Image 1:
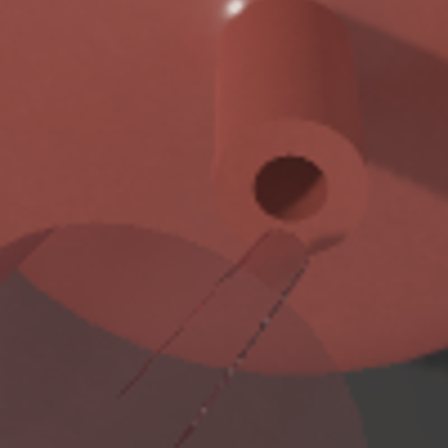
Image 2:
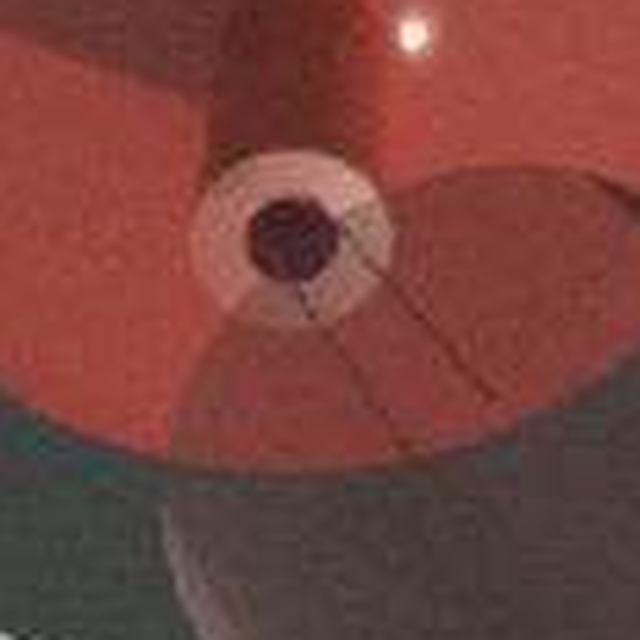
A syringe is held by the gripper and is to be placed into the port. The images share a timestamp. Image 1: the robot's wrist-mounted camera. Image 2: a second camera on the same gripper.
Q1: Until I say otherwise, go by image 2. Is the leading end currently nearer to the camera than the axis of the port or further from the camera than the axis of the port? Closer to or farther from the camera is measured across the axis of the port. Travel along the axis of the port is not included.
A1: nearer
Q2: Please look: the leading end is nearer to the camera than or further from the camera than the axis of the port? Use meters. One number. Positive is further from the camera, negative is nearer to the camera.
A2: -0.0026
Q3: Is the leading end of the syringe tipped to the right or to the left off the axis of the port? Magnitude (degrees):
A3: left, 18 degrees
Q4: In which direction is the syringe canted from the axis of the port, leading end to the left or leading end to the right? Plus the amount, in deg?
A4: left, 18 degrees
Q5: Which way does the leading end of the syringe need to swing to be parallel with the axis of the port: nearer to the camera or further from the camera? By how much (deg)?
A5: nearer, 3 degrees
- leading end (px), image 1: (281, 254)
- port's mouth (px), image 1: (290, 188)
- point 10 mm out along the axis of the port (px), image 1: (294, 259)
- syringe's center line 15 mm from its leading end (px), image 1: (197, 360)
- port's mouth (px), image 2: (290, 241)
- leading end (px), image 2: (290, 223)
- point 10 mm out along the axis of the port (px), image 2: (283, 338)
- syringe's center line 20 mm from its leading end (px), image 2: (434, 404)
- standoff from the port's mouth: 0.0039 m
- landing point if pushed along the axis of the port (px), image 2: (293, 188)
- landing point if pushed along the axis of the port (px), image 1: (280, 227)
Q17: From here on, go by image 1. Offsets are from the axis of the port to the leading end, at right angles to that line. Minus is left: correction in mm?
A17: 0.7 mm
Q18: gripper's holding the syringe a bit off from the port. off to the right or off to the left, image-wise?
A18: to the left
